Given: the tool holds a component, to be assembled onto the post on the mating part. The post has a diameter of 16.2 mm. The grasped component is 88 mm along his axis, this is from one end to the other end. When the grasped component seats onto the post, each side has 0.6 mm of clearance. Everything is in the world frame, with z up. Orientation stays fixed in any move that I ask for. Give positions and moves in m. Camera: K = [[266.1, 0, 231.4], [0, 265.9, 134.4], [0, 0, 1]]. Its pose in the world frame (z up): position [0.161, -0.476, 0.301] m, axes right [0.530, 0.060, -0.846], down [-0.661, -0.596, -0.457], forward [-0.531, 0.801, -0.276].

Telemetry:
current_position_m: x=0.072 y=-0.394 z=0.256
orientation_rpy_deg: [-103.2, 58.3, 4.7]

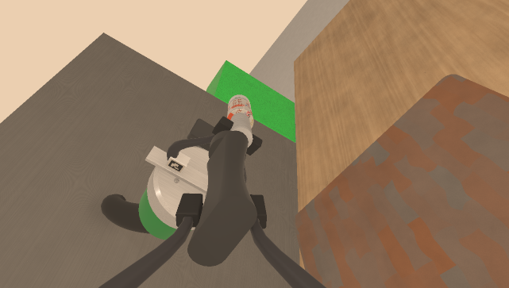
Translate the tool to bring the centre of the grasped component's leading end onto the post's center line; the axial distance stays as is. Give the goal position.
x=0.082 y=-0.392 z=0.251

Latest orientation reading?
[-103.2, 58.3, 4.7]
